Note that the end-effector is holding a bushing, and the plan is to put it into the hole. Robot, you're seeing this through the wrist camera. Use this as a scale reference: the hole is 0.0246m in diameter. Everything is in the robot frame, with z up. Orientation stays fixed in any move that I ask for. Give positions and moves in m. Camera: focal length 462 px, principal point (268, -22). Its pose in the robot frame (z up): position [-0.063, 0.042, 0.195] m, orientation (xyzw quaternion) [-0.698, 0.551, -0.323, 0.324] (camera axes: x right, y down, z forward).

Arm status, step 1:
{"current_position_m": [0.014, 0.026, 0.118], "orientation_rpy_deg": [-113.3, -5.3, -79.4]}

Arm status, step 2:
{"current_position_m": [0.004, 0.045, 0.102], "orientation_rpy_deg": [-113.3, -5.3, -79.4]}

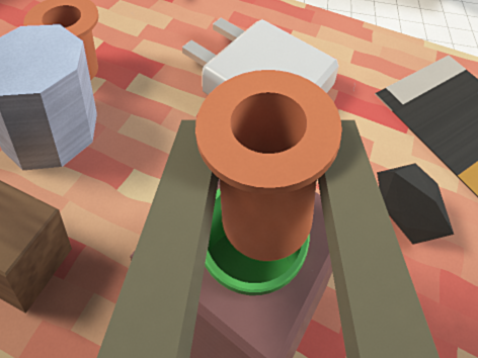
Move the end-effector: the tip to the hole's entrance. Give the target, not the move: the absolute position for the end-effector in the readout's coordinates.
[0.004, 0.048, 0.095]
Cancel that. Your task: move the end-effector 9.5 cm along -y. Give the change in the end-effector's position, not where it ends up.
[0.000, -0.095, 0.000]
